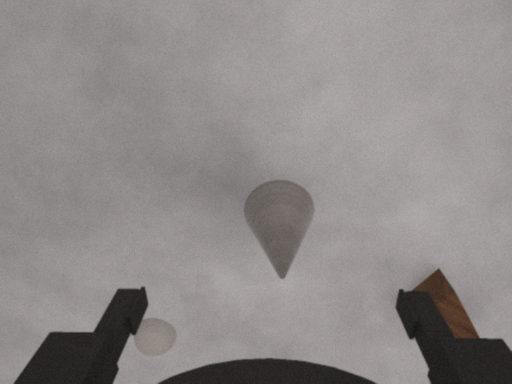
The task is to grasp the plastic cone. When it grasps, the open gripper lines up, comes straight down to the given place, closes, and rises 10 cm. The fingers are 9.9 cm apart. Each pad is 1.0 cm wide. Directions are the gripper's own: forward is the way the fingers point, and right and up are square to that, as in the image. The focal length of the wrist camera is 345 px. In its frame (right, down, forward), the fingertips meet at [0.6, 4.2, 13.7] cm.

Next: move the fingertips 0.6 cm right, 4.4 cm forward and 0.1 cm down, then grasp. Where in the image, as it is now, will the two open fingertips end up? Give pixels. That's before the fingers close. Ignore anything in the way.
[186, 237] and [380, 238]

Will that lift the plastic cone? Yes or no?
No

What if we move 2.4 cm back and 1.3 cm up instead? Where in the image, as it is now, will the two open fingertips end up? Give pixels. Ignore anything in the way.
[116, 317] and [429, 321]

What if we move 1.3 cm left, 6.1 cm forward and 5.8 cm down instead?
[171, 296] and [328, 298]

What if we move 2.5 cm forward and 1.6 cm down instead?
[168, 283] and [374, 285]

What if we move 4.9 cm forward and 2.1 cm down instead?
[181, 261] and [360, 263]

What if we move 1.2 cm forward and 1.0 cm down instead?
[159, 293] and [383, 295]

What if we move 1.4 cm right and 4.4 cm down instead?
[192, 368] and [413, 372]

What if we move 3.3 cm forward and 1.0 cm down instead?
[171, 263] and [371, 264]
